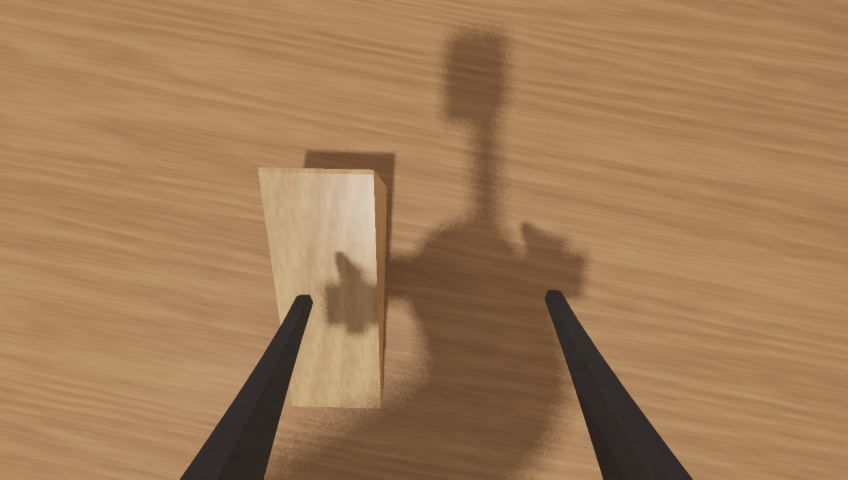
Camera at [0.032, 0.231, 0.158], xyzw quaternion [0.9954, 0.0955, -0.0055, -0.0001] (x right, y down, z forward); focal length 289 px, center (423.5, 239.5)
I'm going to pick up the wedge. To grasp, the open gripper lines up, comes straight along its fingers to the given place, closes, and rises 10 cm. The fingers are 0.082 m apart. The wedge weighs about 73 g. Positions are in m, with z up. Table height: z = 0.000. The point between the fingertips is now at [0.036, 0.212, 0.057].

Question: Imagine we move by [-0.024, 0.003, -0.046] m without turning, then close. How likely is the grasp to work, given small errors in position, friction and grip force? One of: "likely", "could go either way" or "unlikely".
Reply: unlikely

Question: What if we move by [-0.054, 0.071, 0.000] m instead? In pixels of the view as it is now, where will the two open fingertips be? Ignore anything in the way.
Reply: [200, 70] and [432, 64]

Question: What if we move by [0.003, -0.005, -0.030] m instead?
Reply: [342, 296] and [523, 293]

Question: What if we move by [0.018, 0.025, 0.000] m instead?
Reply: [375, 237] and [610, 232]

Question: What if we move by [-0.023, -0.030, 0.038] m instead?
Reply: [112, 449] and [486, 444]

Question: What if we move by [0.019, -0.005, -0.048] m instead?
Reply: [383, 297] and [542, 294]

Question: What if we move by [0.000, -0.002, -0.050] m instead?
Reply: [348, 283] and [506, 280]

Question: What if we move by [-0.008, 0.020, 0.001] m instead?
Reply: [298, 239] and [534, 234]
